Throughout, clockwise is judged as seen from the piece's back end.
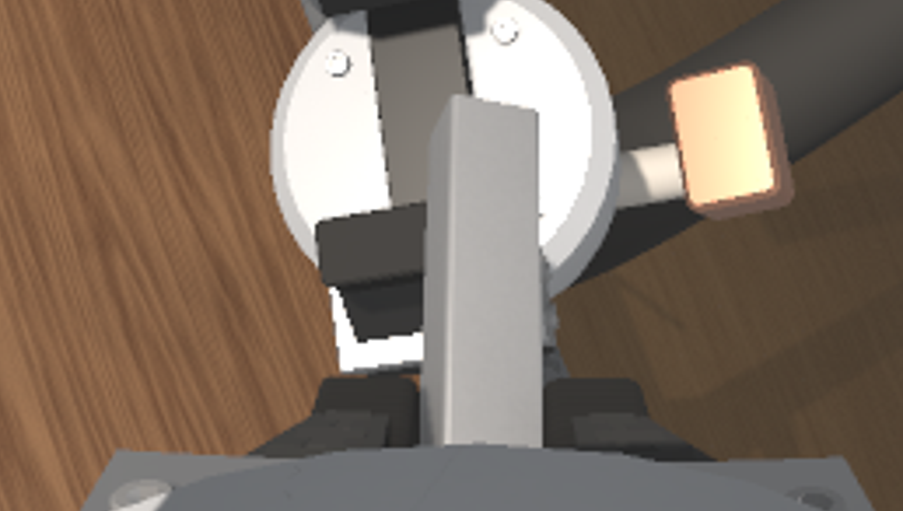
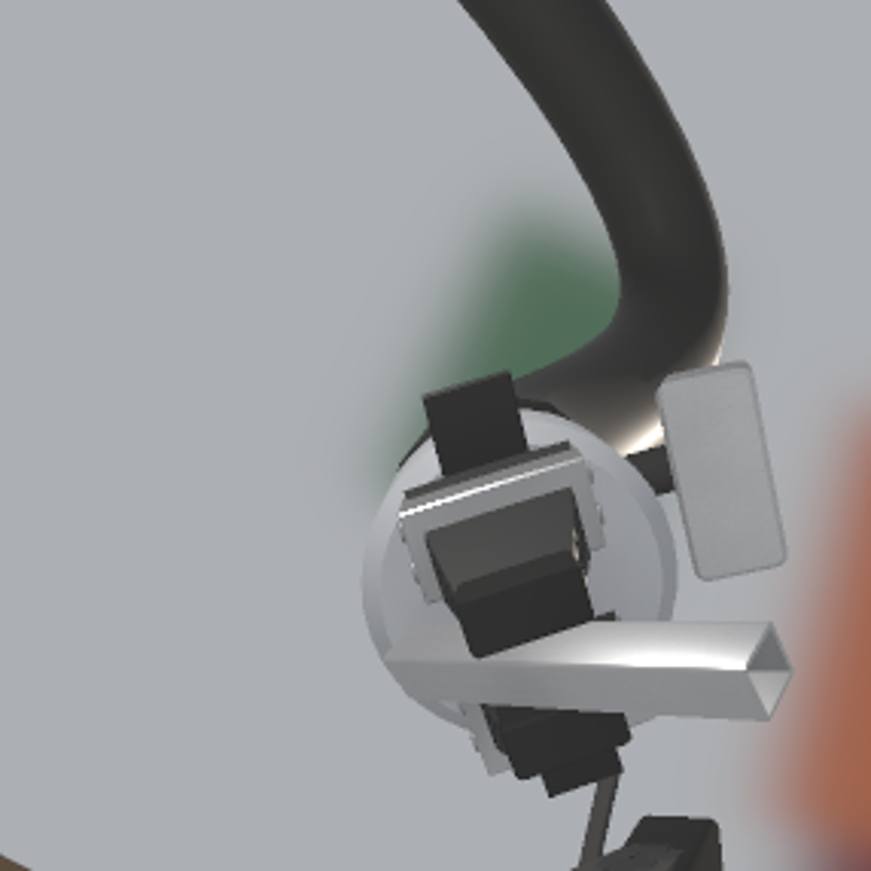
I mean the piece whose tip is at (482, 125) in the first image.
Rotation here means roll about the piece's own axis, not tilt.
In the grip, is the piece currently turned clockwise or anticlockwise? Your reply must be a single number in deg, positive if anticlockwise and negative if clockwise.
-17.2
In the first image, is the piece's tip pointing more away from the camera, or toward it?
Away
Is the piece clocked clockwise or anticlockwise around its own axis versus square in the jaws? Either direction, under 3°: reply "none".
Clockwise
